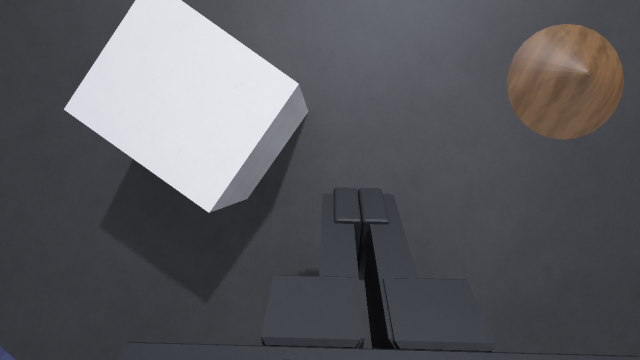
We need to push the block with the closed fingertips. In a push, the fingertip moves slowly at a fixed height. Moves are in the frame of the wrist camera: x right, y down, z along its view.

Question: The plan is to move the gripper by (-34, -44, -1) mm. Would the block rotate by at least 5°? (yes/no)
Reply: yes

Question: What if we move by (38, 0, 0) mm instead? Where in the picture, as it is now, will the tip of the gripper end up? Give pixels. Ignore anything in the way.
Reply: (461, 217)

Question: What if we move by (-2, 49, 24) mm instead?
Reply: (344, 322)
